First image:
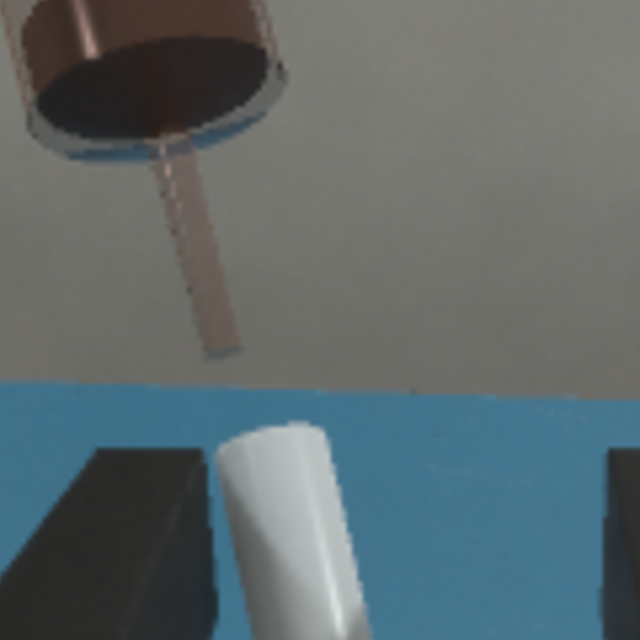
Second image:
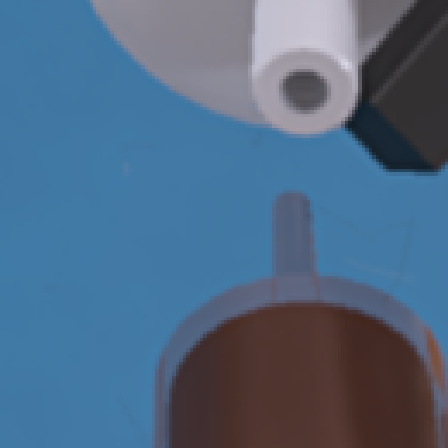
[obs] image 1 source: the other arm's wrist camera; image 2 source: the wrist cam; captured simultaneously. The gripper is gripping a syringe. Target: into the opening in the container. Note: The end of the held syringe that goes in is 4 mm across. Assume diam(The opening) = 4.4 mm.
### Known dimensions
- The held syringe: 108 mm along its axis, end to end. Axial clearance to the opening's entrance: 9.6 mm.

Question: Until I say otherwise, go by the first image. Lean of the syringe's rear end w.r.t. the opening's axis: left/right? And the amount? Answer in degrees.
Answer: Left, 2°

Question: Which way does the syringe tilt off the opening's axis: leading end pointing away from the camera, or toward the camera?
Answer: Away

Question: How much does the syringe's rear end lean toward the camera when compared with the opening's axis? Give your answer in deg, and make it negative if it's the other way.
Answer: 2

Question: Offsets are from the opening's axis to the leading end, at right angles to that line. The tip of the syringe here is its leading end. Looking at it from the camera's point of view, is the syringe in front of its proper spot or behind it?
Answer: behind
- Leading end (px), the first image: [224, 353]
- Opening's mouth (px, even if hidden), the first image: [269, 441]
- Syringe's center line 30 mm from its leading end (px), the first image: [142, 38]
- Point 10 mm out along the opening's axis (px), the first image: [244, 327]
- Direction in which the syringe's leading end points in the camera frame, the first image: [0.27, 0.95, -0.16]
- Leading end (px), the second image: [291, 206]
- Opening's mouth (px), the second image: [304, 92]
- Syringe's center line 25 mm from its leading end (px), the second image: [301, 405]
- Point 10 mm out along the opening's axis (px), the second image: [302, 162]
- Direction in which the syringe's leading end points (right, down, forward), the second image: [-0.04, -0.79, 0.62]
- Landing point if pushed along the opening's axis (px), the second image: [294, 138]
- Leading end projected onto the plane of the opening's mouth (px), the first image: [246, 459]

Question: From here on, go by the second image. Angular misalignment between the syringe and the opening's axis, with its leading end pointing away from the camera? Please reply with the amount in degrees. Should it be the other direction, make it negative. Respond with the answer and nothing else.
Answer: 0

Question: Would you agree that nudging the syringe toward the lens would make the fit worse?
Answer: No
